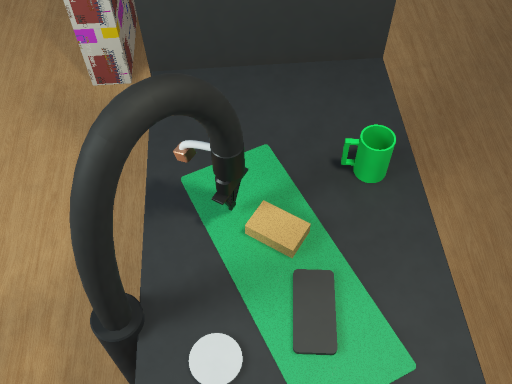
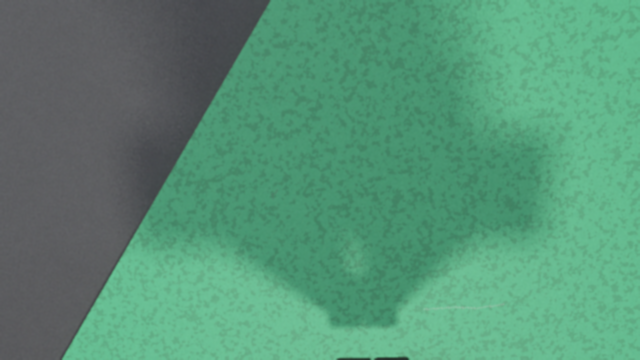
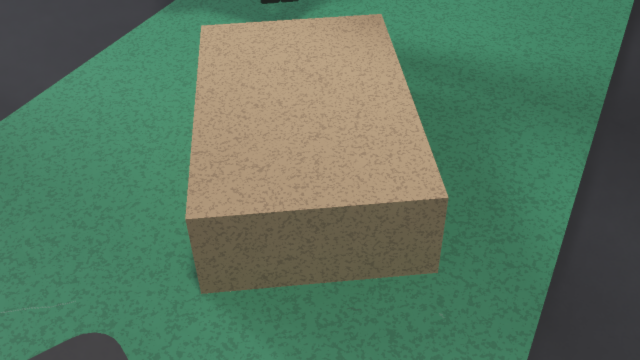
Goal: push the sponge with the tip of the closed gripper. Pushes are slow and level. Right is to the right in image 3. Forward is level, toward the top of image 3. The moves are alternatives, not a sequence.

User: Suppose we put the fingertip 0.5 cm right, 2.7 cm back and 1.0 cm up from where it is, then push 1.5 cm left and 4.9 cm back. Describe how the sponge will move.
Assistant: It slides, and turns counterclockwise by about 15° (seen from above).

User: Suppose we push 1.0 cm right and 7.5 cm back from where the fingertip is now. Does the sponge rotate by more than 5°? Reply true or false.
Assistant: false

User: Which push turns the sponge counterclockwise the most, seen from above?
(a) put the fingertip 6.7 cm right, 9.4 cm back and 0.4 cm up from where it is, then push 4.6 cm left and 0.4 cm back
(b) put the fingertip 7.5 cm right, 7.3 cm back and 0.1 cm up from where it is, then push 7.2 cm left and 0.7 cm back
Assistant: (b)
